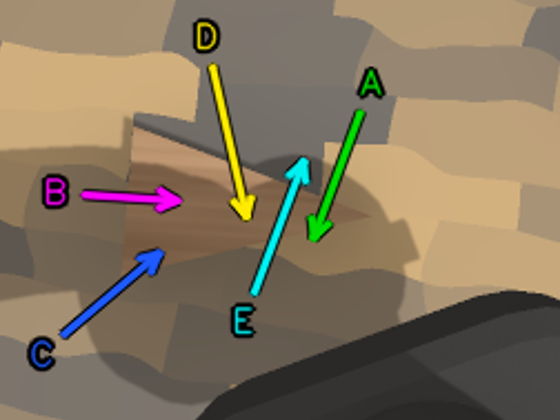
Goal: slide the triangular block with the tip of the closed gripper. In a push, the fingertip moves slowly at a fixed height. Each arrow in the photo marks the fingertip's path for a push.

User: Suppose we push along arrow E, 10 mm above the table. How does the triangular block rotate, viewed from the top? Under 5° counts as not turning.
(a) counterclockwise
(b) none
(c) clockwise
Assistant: a
